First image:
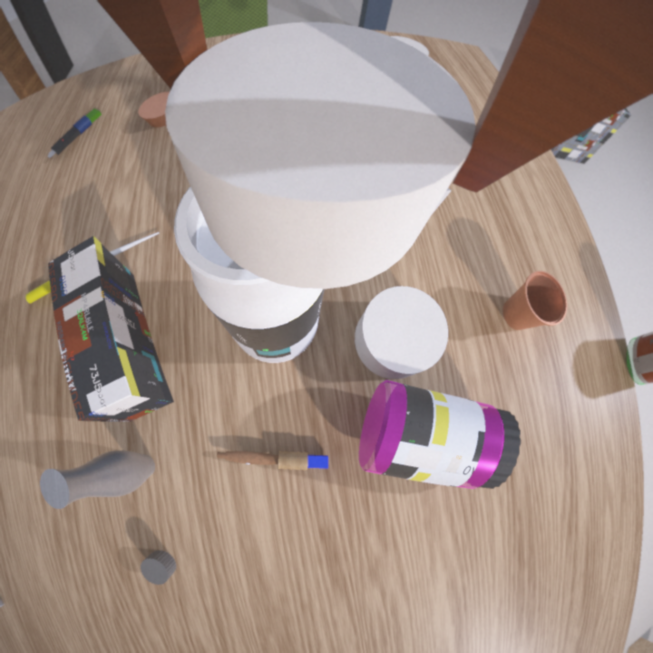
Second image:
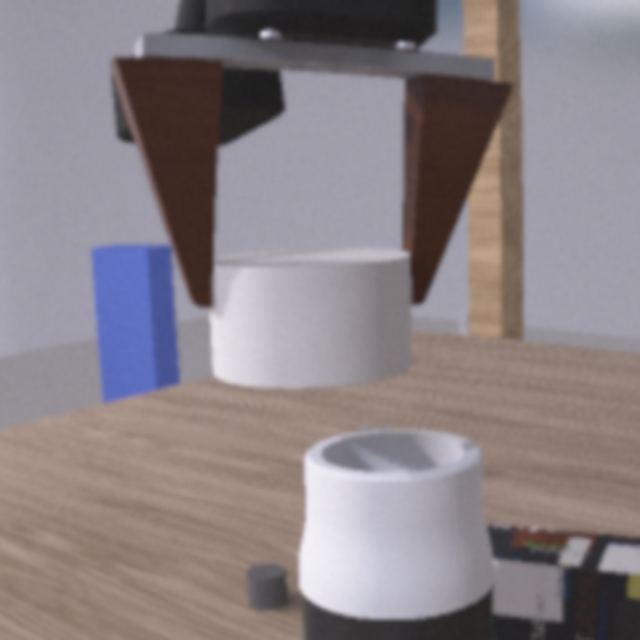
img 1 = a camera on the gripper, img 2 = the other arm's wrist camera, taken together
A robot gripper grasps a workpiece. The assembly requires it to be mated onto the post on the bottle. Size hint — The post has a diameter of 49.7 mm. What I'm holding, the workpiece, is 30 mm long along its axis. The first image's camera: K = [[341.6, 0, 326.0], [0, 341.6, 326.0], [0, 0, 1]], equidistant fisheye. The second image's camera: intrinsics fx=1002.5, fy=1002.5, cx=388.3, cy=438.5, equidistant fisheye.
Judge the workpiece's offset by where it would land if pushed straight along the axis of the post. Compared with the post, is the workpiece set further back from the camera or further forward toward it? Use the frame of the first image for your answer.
Further forward
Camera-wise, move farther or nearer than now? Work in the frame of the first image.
Farther
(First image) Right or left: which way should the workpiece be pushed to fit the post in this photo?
It should be pushed to the left.
